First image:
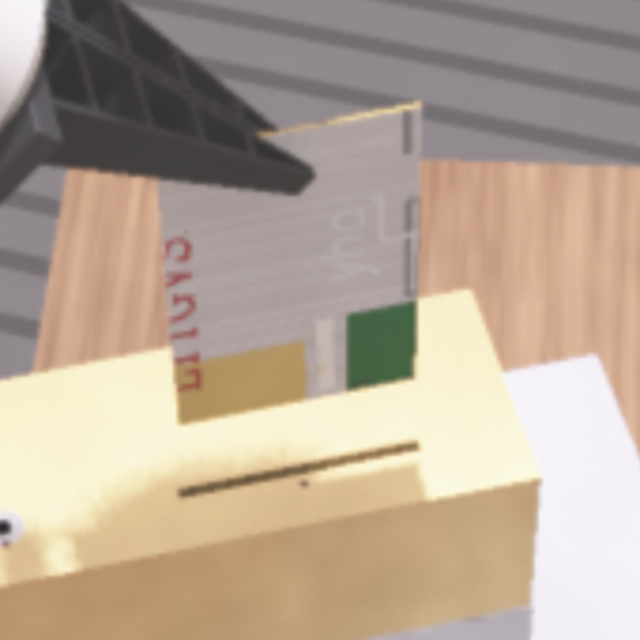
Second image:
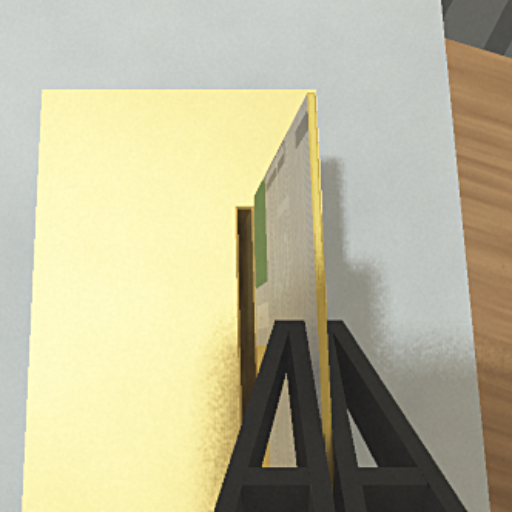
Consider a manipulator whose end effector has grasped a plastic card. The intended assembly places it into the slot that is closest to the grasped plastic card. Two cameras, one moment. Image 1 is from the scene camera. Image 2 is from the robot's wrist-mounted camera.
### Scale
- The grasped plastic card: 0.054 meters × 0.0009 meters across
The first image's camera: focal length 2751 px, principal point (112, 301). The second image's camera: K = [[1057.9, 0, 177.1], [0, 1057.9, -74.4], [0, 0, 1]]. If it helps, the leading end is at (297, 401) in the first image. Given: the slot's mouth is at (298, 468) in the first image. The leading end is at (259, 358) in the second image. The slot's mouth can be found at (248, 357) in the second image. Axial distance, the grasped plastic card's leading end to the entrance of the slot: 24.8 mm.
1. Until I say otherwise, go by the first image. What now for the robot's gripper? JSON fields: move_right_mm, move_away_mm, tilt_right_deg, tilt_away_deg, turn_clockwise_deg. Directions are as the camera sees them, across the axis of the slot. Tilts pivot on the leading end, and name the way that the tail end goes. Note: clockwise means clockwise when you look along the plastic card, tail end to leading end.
{"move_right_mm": -0.1, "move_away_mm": 0.5, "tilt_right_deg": 0, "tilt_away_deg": 0, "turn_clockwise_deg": 0}
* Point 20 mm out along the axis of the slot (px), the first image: (297, 413)
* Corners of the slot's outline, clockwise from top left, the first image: (177, 487), (416, 439), (419, 449), (180, 497)
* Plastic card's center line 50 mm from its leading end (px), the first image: (292, 251)
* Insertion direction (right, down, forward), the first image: [0.07, 0.65, 0.75]
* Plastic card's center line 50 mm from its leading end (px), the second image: (288, 363)
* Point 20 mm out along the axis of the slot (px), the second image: (255, 358)
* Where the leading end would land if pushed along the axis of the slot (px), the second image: (250, 357)
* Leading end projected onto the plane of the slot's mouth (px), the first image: (299, 470)
